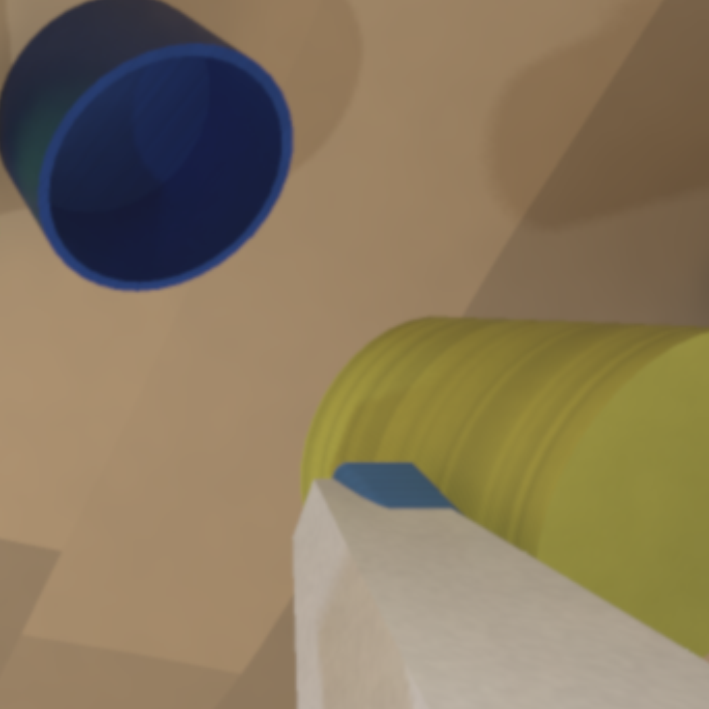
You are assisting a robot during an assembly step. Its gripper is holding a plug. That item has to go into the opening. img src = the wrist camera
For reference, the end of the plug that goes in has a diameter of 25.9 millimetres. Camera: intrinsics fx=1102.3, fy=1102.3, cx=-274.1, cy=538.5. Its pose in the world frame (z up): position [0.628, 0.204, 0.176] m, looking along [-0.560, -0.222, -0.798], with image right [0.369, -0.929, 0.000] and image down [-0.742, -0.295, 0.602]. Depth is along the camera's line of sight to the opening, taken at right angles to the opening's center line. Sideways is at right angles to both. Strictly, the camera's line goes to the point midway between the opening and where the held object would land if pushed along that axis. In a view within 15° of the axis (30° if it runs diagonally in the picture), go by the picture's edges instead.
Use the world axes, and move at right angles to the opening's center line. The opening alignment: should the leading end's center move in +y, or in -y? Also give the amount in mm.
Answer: 15.7 mm +y
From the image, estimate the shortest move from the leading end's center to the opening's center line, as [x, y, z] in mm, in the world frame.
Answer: [5.9, 15.7, 0.0]
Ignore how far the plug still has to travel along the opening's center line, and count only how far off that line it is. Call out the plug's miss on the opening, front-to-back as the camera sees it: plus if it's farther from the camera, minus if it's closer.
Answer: +16.8 mm
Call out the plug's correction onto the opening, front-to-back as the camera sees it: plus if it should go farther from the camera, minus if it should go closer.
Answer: -16.8 mm
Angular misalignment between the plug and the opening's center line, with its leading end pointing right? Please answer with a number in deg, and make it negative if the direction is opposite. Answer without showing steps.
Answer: -25.3
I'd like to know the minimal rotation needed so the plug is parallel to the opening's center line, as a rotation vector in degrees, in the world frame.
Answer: [-8, -24, 0]
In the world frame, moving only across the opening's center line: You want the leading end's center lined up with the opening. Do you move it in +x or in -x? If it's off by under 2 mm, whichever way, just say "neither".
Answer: +x
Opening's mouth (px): [163, 176]
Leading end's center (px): [408, 447]
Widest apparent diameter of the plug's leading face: 269 px
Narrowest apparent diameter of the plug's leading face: 189 px
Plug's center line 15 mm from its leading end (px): [565, 487]
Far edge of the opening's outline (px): [229, 246]
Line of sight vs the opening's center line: 27.7°
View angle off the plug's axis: 49.5°
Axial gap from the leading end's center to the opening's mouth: 41.4 mm
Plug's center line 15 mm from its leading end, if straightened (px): [498, 545]
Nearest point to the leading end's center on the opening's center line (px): [314, 337]
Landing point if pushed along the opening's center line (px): [242, 267]
